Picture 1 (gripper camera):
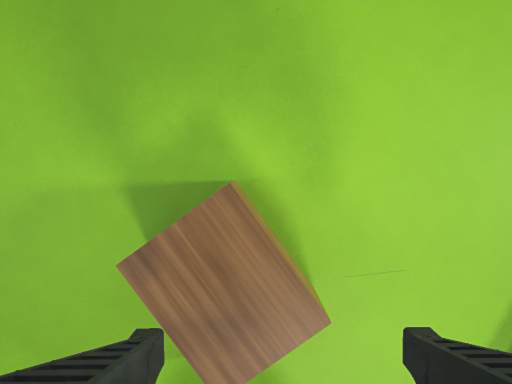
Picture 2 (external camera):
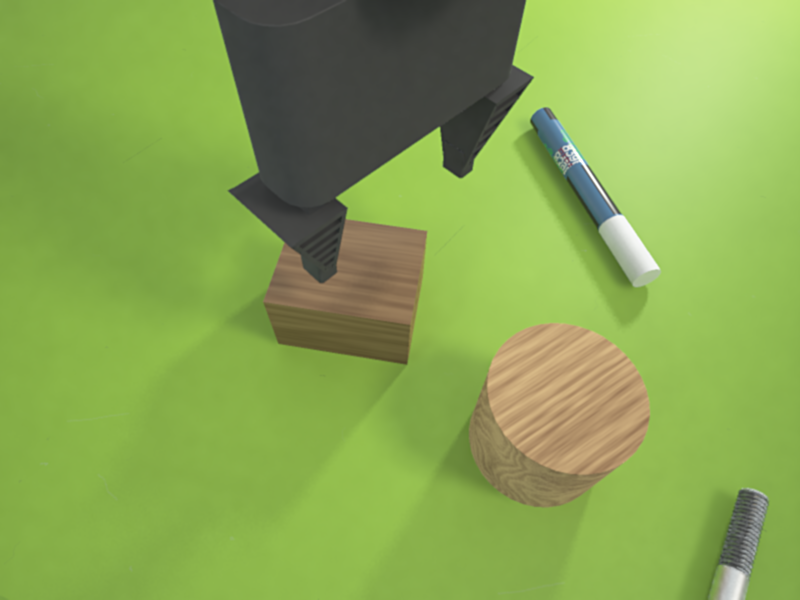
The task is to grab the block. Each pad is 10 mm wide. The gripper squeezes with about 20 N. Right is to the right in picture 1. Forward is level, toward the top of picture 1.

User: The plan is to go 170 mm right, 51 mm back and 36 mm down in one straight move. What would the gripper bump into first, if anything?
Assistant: Nothing
